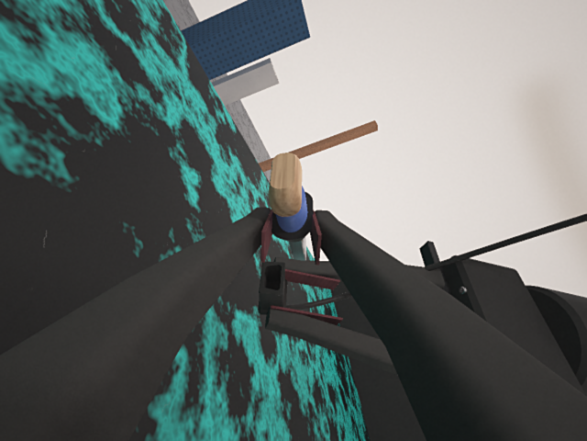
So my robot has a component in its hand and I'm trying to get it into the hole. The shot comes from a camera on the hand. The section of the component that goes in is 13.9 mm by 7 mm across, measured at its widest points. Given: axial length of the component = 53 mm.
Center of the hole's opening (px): (272,276)
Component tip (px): (299,250)
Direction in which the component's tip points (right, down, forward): [0.13, 0.65, 0.75]
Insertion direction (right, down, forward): [-0.04, 0.67, 0.74]
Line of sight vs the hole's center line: 31 degrees
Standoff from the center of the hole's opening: 15.0 mm
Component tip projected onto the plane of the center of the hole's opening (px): (298,266)
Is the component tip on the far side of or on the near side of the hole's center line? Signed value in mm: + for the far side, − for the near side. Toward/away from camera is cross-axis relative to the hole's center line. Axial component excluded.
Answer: +7.1
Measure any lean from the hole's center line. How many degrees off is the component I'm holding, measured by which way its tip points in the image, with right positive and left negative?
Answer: 10°
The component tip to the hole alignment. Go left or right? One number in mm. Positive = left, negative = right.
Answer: +13.8
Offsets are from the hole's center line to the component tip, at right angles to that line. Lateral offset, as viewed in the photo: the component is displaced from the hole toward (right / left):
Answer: Right
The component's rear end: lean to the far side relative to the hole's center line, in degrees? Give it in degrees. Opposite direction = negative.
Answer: -1
